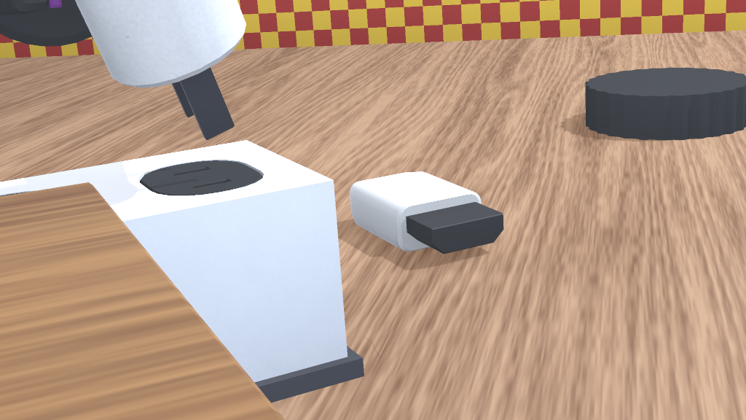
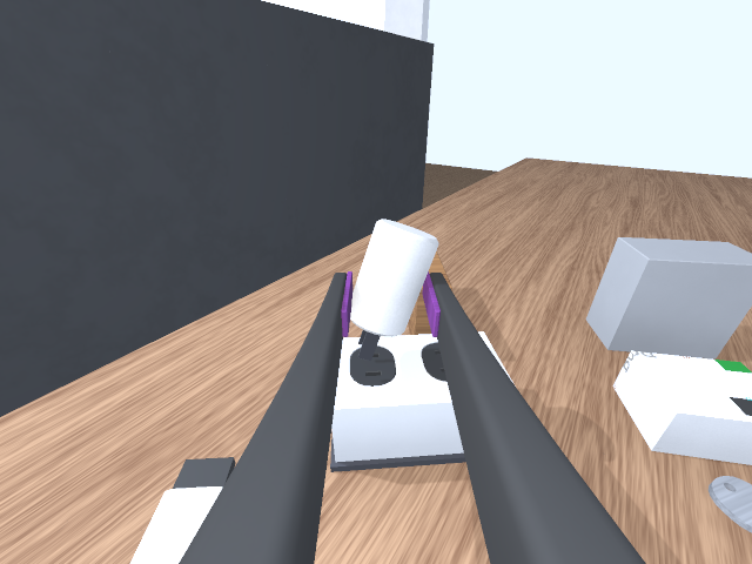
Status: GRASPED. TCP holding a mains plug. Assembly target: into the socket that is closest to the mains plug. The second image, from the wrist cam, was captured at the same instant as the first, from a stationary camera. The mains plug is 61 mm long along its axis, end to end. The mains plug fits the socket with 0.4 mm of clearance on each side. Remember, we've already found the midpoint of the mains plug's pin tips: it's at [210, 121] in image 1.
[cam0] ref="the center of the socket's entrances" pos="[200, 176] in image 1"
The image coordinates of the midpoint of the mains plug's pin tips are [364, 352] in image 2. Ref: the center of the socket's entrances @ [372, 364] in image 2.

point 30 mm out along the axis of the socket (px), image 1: [183, 26]
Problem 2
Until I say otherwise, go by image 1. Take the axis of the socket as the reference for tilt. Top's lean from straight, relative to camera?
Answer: 16° toward the camera.
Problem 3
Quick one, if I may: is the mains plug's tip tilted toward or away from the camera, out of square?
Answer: Away
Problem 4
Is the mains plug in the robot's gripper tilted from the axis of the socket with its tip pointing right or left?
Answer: right
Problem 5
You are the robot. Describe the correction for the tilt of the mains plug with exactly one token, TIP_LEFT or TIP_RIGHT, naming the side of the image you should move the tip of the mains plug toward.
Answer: TIP_LEFT
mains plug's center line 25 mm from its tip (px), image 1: [162, 11]
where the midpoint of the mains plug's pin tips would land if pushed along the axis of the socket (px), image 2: [364, 368]
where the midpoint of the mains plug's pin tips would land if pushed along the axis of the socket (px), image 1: [215, 170]
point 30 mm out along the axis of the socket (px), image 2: [372, 314]
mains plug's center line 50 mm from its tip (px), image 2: [400, 253]
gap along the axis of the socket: 10 mm
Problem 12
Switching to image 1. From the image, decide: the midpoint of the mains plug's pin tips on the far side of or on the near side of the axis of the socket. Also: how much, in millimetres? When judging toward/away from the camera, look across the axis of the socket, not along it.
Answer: far side, 4 mm
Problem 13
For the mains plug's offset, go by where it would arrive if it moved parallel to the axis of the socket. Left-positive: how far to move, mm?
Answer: 3 mm
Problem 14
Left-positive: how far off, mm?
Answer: -3 mm
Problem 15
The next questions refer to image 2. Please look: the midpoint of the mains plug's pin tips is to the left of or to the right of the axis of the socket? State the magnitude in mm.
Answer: left, 4 mm
